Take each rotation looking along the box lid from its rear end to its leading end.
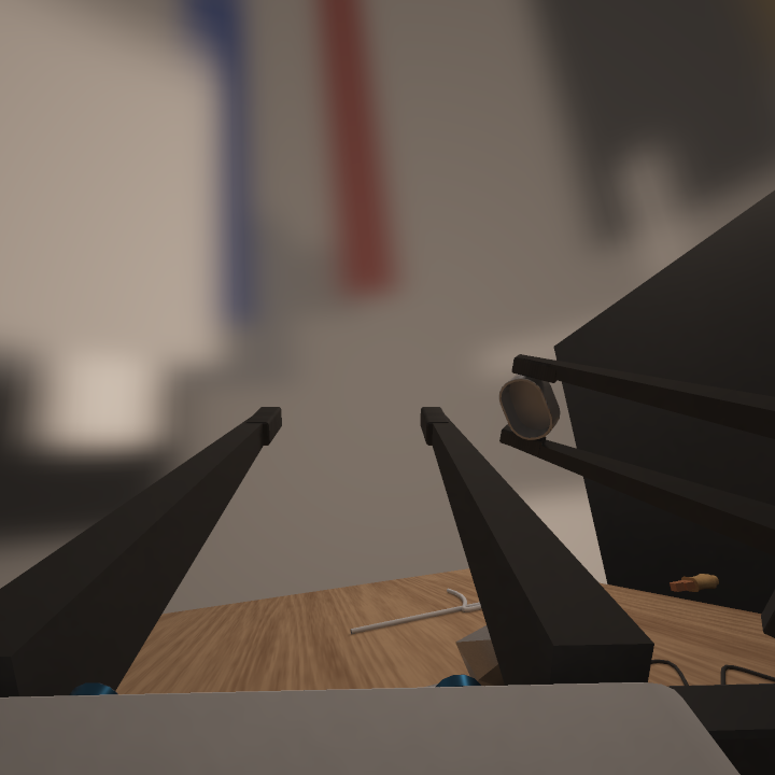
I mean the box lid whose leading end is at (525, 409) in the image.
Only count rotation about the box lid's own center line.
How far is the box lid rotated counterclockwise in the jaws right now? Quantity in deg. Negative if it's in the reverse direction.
-32
